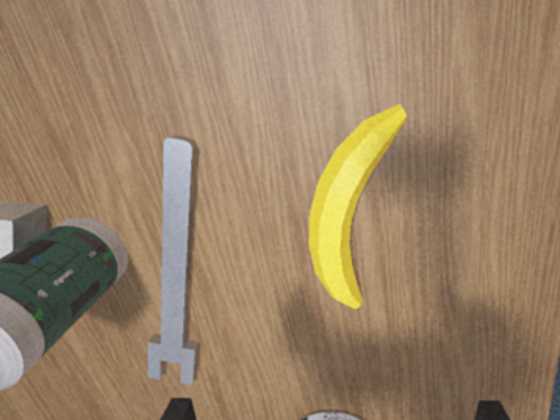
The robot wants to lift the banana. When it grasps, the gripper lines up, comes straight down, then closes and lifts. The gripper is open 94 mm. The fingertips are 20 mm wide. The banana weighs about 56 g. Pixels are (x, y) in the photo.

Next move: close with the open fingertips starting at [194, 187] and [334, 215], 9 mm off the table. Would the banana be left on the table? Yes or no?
Yes
